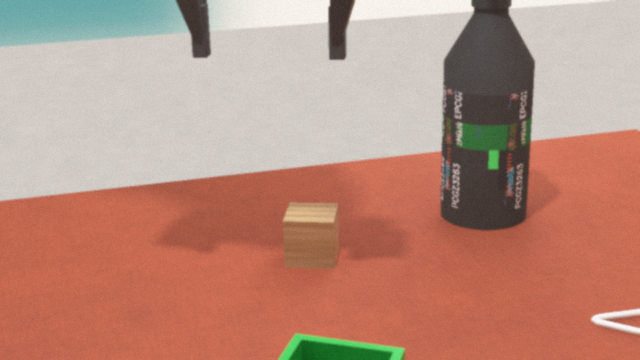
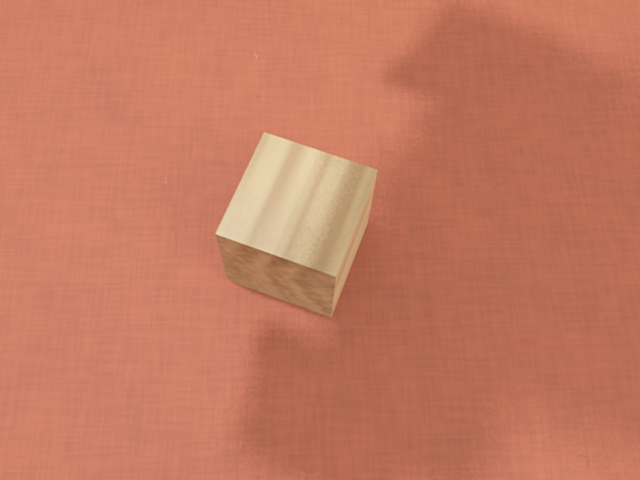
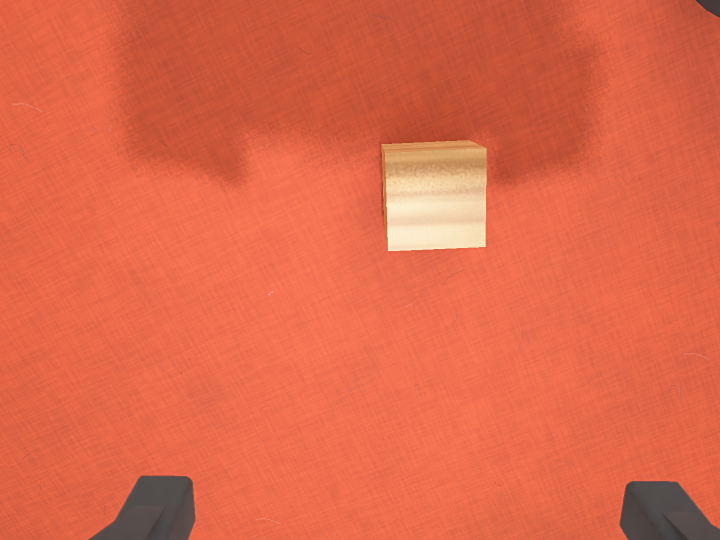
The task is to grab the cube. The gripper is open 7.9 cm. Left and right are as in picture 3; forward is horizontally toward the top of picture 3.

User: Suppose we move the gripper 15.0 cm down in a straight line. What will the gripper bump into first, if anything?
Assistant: Nothing
